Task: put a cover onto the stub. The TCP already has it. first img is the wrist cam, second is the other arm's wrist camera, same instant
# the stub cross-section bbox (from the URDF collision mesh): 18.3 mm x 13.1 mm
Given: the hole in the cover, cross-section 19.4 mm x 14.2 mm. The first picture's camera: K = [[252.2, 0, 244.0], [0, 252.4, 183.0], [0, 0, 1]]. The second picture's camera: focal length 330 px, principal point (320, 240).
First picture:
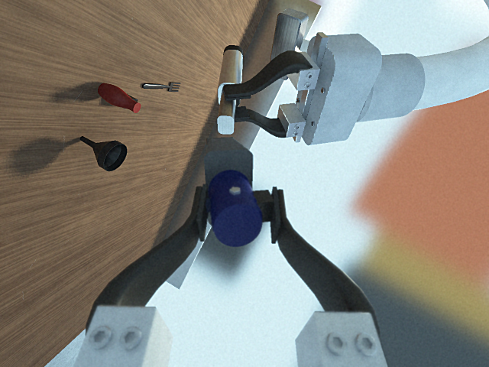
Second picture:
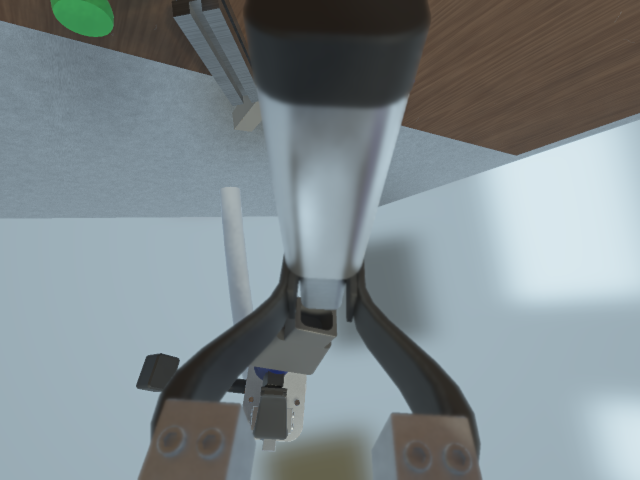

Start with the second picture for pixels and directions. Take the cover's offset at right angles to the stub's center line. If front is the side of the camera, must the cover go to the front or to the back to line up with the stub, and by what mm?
To the front, 1 mm.
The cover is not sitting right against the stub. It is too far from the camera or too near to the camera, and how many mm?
Too far from the camera, by 1 mm.
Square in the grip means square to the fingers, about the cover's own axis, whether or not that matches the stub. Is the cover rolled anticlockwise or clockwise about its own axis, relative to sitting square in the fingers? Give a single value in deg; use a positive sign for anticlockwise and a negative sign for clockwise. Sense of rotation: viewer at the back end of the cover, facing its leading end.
1.6
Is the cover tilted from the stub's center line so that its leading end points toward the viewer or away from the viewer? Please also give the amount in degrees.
10.8 deg away
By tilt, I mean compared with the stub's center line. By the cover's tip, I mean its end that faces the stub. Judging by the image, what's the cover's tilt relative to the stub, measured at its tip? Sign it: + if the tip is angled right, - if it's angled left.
23.3°
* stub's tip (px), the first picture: (225, 125)
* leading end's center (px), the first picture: (220, 153)
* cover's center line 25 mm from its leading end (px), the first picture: (224, 168)
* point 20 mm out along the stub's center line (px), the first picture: (223, 142)
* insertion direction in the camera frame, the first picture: [0.03, -0.78, 0.63]
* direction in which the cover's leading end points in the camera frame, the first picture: [-0.17, -0.46, 0.87]
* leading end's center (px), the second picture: (316, 316)
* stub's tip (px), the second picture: (321, 295)
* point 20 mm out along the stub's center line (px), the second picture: (321, 309)
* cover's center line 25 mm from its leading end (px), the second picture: (299, 334)
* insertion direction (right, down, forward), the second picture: [0.01, -0.51, -0.86]
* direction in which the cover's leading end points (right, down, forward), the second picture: [0.41, -0.59, -0.69]
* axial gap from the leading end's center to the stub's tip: 35 mm
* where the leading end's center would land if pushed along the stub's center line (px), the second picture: (317, 292)
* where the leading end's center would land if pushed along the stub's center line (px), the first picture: (224, 123)
